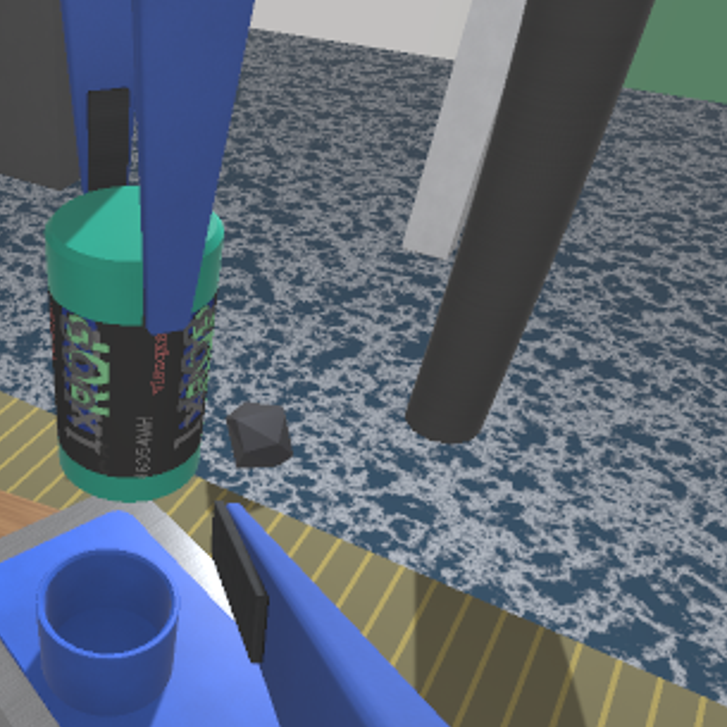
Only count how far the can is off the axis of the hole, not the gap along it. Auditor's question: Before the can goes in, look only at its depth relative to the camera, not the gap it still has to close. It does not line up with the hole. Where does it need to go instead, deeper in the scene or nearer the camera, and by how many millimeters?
Nearer the camera, 5 mm

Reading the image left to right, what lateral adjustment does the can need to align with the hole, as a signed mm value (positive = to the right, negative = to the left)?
-7 mm

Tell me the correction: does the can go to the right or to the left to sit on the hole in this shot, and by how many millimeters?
To the left, 7 millimeters

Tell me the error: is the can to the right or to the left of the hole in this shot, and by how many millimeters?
To the right, 7 millimeters
